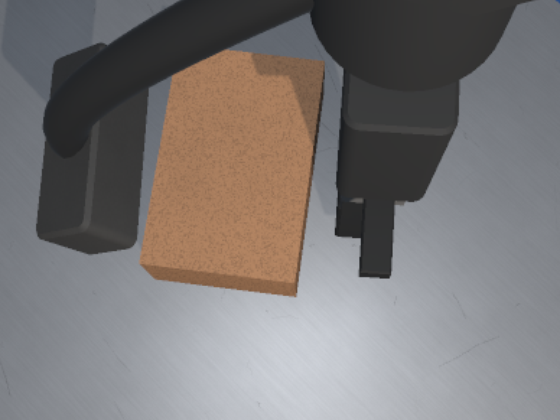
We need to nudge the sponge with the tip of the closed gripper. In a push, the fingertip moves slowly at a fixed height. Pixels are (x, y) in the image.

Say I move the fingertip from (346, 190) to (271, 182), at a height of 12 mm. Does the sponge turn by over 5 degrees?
No.
